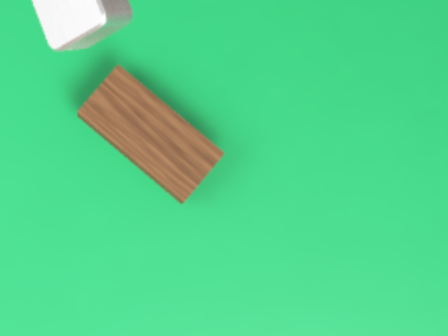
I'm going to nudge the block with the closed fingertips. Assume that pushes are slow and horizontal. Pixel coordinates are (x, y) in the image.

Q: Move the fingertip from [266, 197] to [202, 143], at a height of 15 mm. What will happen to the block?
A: It slides, and turns counterclockwise by about 10° (seen from above).
